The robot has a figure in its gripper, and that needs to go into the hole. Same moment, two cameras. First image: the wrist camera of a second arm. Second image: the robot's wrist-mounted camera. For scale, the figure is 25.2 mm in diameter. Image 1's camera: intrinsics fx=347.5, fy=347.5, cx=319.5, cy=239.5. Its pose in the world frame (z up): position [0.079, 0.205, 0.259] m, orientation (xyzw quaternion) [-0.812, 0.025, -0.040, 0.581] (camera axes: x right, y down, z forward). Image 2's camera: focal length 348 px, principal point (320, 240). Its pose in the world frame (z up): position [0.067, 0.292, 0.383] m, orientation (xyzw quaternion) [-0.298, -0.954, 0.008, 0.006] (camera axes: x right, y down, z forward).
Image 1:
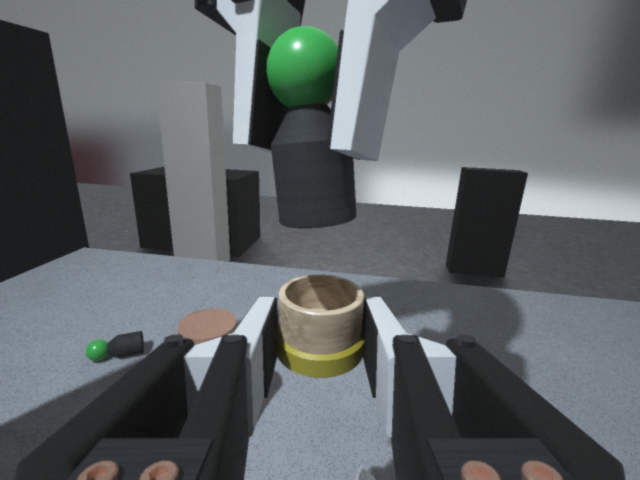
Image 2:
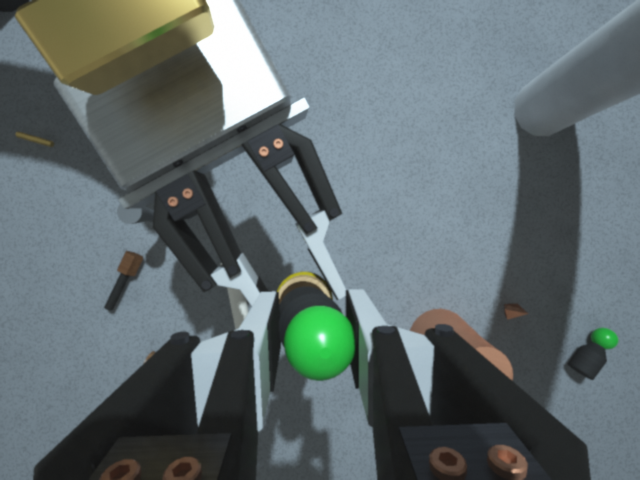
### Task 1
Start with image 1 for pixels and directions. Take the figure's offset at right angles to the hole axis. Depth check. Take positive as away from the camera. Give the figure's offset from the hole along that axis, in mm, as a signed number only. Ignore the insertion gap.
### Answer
+0.9
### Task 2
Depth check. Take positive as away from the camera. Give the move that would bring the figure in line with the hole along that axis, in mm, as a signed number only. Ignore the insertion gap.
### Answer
-0.9
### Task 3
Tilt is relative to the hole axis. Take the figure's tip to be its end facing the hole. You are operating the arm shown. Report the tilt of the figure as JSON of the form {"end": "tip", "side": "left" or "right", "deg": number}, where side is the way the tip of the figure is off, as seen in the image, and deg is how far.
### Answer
{"end": "tip", "side": "right", "deg": 6}
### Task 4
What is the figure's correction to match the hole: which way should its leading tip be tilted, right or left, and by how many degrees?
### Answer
Left, 6 degrees
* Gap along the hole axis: 25.7 mm
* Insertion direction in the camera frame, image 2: [-0.01, 0.03, 1.00]
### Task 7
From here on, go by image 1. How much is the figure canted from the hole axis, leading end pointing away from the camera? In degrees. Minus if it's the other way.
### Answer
-4
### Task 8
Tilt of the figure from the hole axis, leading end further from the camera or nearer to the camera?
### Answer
Nearer
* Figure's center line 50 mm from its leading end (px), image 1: (303, 50)
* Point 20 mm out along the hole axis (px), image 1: (323, 237)
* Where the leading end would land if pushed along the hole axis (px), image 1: (316, 290)
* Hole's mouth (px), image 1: (321, 291)
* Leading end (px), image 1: (318, 219)
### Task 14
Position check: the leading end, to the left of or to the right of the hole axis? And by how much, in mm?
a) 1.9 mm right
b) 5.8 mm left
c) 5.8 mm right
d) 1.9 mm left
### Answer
d
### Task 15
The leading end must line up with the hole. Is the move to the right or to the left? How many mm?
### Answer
Right, 1.9 mm
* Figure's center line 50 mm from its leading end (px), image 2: (322, 347)
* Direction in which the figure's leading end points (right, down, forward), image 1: [0.08, 0.96, 0.26]
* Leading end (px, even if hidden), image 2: (305, 314)
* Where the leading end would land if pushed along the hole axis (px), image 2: (307, 305)
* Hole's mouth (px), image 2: (303, 305)
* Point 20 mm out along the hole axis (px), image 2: (301, 312)
